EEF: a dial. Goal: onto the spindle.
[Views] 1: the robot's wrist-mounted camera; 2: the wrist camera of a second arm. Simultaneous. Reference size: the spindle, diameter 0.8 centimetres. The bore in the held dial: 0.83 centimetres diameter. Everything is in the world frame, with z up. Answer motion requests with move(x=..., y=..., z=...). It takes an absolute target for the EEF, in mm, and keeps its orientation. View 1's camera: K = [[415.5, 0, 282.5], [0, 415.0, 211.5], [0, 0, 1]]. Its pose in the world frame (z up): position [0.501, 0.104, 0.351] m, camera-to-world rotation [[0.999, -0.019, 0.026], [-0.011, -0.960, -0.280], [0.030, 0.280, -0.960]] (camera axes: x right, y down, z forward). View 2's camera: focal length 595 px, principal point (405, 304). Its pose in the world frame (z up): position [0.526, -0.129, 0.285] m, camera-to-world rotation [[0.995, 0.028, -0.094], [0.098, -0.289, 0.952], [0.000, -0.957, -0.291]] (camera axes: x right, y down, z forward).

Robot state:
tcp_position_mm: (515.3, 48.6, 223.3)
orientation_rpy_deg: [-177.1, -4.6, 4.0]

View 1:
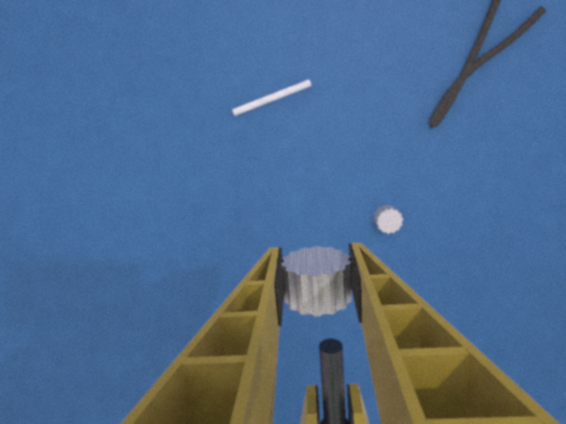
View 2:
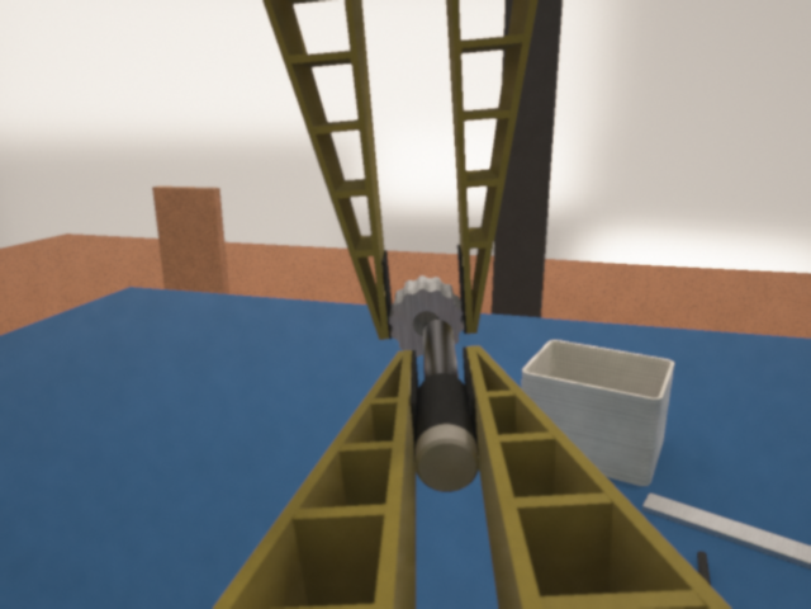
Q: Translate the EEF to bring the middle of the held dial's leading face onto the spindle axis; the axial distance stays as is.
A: move(x=518.2, y=48.6, z=227.2)
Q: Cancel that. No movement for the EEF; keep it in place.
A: move(x=515.3, y=48.6, z=223.3)
